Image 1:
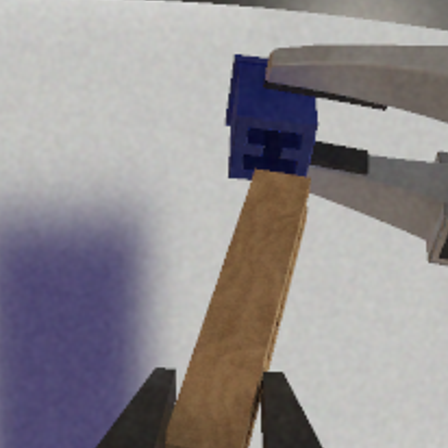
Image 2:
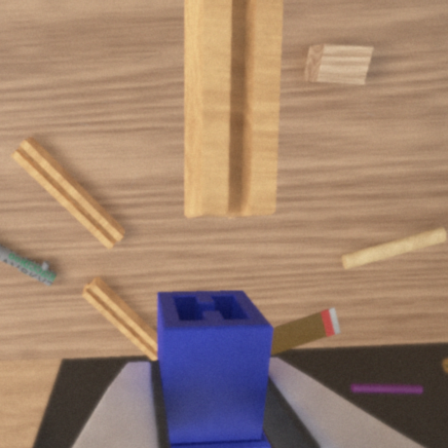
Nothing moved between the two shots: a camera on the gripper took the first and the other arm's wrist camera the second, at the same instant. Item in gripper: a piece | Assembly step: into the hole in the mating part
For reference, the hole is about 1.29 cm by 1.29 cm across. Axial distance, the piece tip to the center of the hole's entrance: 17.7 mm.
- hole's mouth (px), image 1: (271, 152)
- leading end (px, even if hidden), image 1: (281, 193)
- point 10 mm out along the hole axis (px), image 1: (272, 178)
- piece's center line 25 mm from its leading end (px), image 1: (260, 267)
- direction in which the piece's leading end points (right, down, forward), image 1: [0.23, -0.74, 0.63]
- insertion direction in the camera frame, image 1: [0.04, -0.78, 0.63]
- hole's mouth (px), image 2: (208, 306)
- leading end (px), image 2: (226, 216)
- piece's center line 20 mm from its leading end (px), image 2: (228, 96)
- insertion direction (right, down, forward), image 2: [0.00, 0.94, 0.33]
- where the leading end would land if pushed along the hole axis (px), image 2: (221, 309)
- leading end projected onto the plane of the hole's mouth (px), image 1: (280, 147)
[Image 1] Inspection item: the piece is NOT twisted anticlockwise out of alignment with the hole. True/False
False
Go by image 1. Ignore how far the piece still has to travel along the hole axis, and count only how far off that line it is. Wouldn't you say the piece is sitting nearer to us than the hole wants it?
Yes
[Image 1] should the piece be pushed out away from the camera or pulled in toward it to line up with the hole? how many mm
pushed out away from the camera, 2 mm
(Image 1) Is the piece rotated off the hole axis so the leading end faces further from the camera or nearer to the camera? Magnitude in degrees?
2° further
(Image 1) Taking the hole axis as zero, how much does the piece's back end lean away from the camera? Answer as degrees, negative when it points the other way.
-2
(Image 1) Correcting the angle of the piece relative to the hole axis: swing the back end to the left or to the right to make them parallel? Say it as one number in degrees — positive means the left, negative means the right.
-11
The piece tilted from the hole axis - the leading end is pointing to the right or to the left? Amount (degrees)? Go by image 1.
11° right
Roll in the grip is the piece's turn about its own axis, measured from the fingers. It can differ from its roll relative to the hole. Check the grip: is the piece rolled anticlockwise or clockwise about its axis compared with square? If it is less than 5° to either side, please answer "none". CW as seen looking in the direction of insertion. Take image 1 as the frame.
none
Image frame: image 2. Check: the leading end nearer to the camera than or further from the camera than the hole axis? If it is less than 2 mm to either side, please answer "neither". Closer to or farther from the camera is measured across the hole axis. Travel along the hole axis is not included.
neither
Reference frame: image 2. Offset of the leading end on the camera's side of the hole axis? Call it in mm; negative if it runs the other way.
1
